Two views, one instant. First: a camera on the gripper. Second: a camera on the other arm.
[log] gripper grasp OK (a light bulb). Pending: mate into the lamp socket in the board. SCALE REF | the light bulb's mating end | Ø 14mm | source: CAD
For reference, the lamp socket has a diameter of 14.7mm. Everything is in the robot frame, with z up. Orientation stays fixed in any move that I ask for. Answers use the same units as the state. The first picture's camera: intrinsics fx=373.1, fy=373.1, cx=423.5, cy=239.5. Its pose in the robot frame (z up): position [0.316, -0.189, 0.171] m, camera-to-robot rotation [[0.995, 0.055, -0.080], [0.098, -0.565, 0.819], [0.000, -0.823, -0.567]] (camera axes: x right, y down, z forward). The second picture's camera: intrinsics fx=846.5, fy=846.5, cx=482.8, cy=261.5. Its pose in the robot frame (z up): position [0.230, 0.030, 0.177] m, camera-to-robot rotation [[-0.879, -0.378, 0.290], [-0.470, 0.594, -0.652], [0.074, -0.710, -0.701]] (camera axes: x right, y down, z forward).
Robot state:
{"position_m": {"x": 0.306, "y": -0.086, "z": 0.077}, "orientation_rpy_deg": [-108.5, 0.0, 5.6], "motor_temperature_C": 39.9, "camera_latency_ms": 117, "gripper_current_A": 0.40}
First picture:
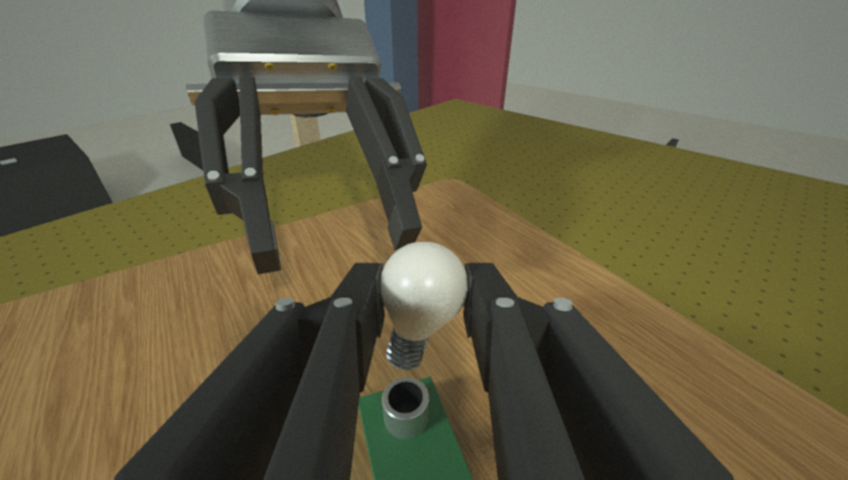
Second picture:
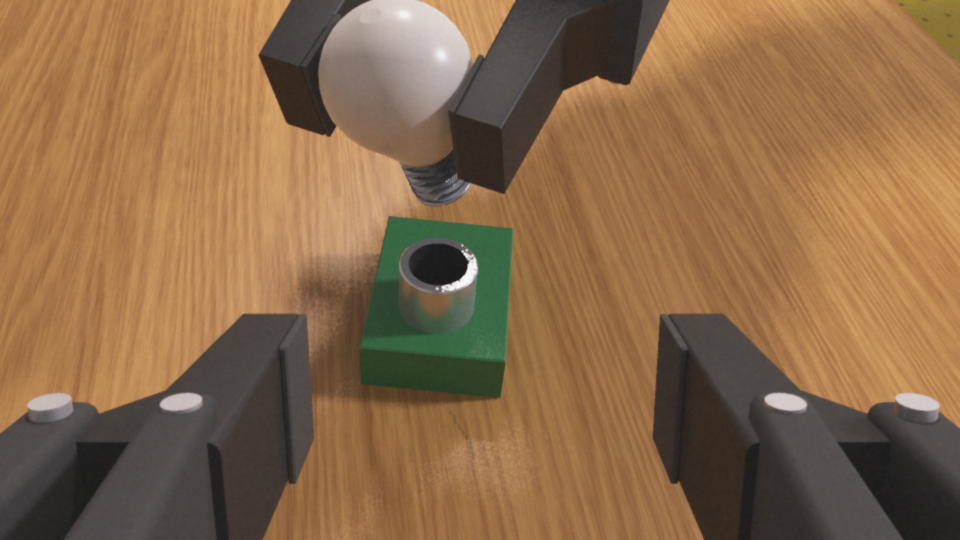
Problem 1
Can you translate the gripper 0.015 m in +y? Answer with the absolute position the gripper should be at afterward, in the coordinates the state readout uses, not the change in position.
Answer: {"x": 0.306, "y": -0.071, "z": 0.077}

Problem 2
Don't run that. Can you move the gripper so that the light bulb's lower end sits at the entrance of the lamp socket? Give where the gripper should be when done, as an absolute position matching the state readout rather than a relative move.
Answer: {"x": 0.306, "y": -0.086, "z": 0.052}
